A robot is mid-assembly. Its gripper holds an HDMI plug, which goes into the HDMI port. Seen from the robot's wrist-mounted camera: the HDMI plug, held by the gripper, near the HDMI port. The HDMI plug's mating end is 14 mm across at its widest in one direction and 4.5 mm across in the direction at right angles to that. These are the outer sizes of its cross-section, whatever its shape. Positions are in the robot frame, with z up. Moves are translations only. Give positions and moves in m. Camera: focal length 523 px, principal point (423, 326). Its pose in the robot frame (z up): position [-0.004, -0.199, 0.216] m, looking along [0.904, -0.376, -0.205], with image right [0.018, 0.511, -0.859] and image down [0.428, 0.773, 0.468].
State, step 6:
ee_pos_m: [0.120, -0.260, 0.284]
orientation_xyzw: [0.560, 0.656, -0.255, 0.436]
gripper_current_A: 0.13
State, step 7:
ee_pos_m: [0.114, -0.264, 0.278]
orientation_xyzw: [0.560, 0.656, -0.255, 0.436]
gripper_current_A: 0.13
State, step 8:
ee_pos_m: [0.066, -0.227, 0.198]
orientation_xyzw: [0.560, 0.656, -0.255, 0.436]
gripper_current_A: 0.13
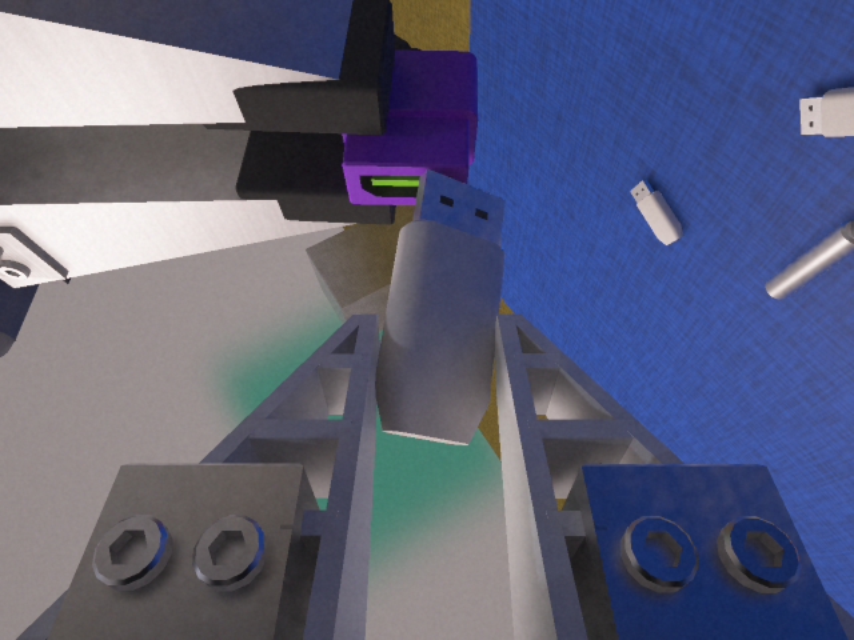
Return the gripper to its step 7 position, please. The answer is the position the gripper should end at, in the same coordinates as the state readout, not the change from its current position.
[0.114, -0.264, 0.278]
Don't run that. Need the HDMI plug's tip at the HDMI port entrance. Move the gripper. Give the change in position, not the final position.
[0.000, -0.005, 0.007]
